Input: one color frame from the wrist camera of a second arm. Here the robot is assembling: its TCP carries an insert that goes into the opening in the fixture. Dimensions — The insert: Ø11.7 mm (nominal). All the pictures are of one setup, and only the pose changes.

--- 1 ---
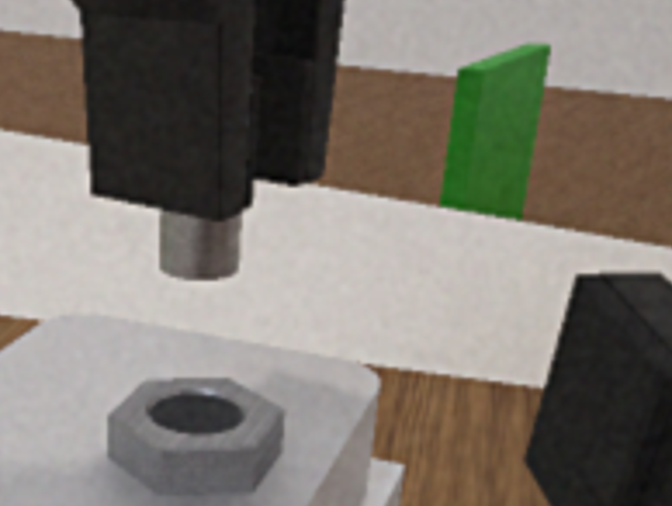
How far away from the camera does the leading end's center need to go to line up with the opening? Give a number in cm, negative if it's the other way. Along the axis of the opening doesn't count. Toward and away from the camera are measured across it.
-0.16

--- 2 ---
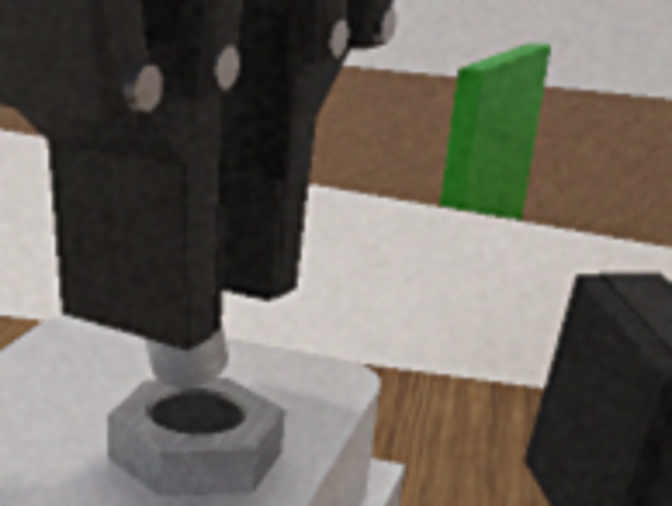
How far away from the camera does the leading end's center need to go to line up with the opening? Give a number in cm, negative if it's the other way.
+0.10

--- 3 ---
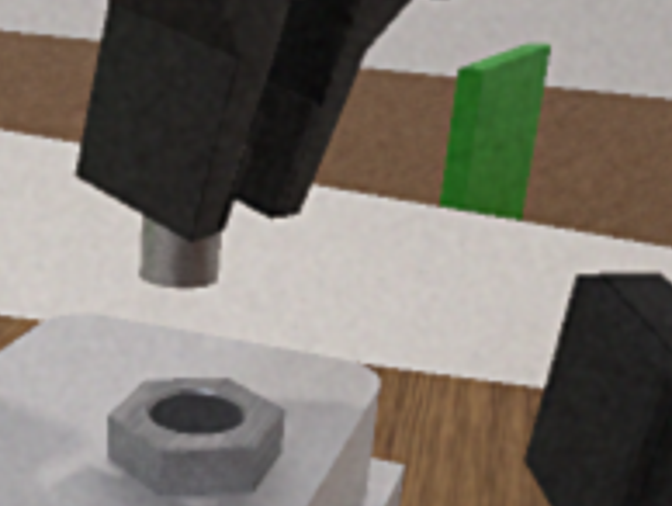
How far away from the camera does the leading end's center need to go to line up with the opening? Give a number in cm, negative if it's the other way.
-0.20

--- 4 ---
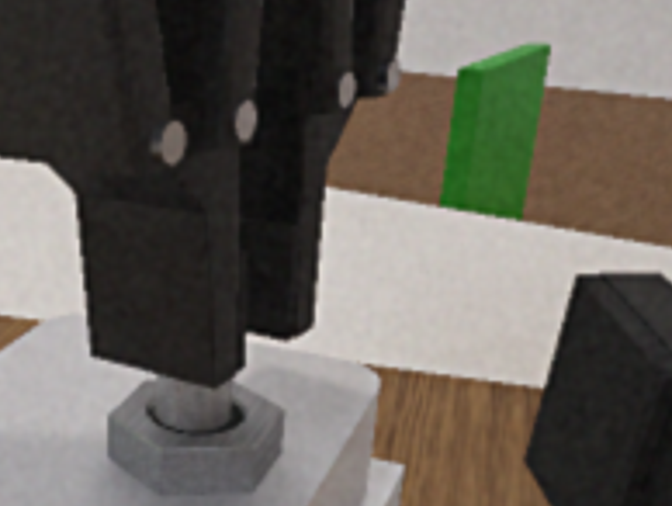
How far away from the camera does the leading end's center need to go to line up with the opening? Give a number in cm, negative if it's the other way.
+0.15

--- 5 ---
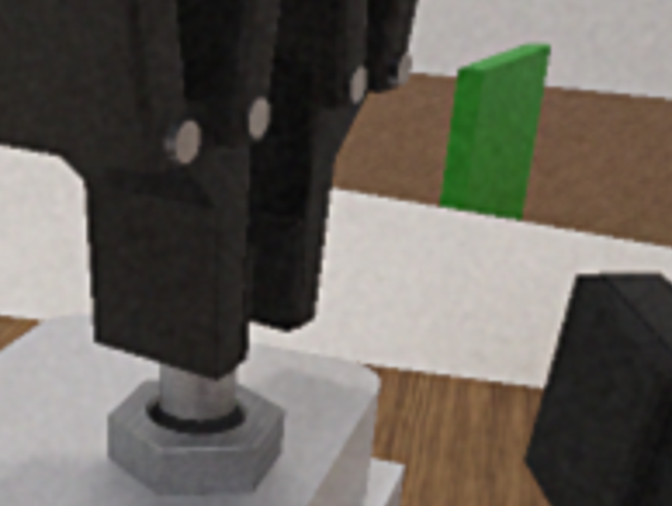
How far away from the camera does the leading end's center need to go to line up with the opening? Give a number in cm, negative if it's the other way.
0.00

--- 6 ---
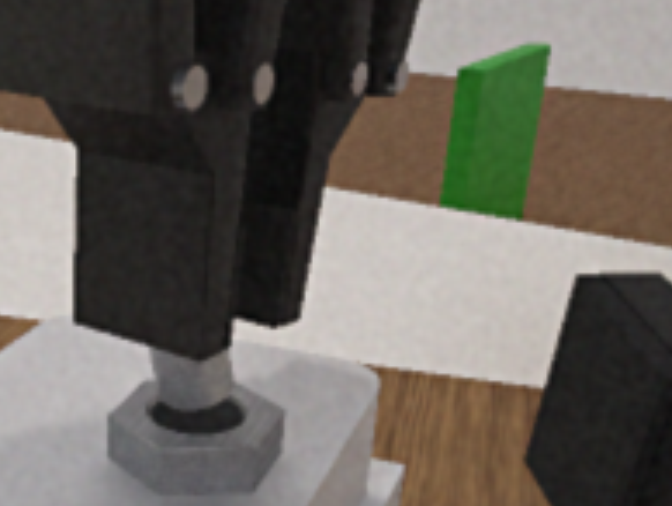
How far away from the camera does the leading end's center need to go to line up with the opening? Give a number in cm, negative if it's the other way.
+0.07

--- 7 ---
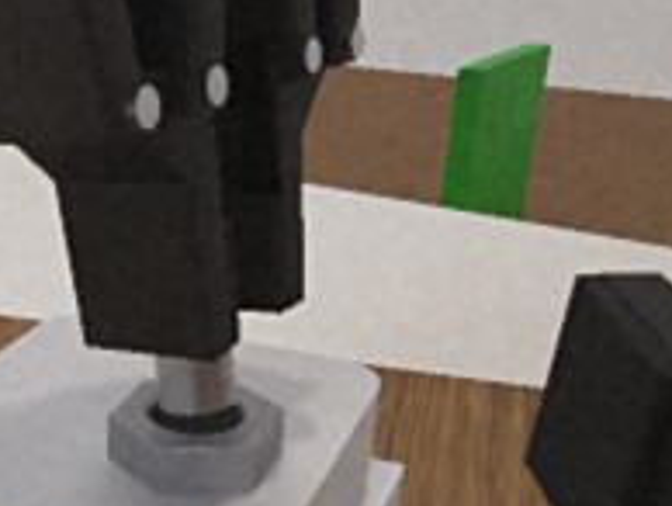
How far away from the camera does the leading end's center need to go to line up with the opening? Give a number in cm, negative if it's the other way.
+0.26

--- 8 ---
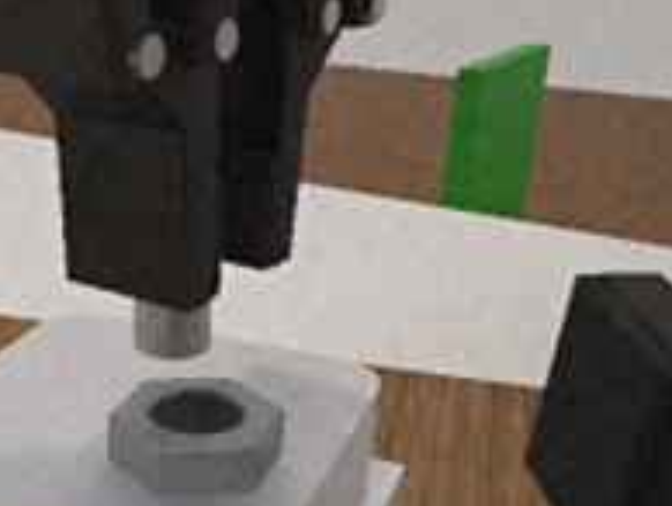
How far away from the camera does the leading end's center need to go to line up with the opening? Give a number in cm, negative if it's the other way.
-0.23
